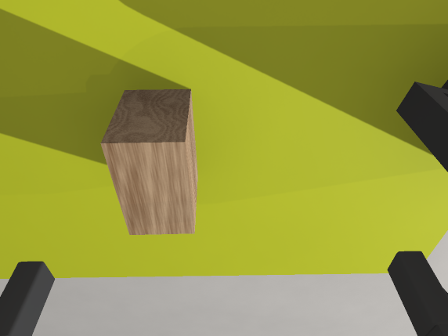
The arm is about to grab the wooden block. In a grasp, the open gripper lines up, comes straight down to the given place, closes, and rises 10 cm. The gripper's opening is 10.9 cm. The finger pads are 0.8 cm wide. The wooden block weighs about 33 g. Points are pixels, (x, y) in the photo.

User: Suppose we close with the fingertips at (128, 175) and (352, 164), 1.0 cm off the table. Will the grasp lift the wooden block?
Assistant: No.
